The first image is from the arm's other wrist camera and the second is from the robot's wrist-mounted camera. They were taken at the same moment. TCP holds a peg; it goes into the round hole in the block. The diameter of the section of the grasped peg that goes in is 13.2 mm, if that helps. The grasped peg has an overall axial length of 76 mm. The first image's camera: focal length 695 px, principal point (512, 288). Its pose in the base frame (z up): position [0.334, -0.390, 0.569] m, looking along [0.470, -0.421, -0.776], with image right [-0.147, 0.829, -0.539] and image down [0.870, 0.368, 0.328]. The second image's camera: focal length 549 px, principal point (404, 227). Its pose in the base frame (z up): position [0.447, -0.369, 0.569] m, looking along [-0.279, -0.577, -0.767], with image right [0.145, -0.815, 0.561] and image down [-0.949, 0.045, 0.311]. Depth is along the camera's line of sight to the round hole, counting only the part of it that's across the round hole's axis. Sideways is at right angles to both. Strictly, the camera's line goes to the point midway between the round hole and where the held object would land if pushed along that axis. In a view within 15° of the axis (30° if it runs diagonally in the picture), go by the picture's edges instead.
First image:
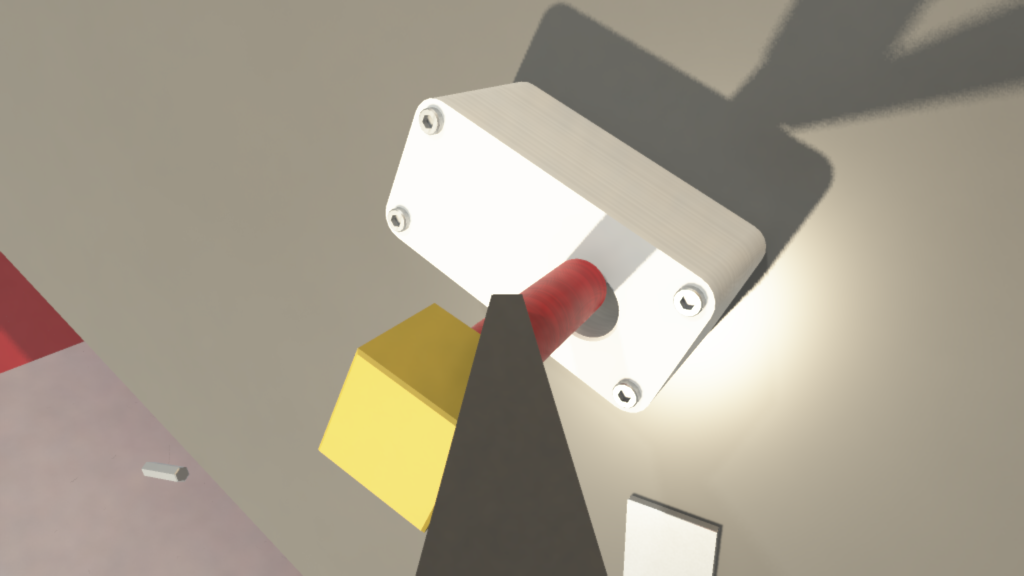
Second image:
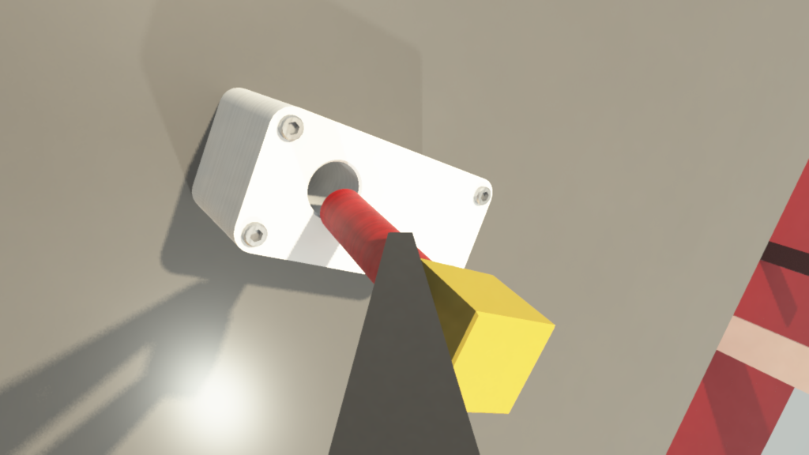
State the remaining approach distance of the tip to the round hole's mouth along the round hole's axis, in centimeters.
0.09 cm
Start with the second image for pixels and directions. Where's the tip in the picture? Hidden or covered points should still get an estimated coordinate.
(340, 208)
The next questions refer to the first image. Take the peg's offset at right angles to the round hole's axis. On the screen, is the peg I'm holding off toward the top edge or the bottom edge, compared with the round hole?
top
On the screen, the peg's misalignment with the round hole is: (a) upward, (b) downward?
(a) upward
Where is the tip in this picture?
(580, 284)
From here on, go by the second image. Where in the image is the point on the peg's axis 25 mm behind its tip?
(376, 245)
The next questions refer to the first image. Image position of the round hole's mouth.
(585, 306)
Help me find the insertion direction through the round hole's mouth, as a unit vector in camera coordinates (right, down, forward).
[0.54, -0.33, 0.78]
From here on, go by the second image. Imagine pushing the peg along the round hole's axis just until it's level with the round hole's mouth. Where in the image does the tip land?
(338, 207)
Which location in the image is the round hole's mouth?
(334, 190)
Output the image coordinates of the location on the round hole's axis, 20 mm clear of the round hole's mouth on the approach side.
(371, 210)
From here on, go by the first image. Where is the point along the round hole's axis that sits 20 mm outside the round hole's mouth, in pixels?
(542, 339)
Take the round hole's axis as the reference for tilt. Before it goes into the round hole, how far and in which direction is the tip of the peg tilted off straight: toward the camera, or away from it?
7.9° away from the camera
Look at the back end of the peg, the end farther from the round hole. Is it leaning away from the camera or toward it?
Toward it
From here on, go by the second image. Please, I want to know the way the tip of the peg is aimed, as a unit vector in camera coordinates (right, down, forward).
[-0.45, -0.40, 0.80]
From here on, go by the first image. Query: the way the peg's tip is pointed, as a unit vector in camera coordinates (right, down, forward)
[0.43, -0.29, 0.86]
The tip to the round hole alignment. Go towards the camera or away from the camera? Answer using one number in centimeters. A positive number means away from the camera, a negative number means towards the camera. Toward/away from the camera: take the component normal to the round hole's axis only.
0.31
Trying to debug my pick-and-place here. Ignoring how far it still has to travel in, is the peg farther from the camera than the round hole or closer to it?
Closer
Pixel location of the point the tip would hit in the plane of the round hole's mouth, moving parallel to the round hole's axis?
(582, 283)
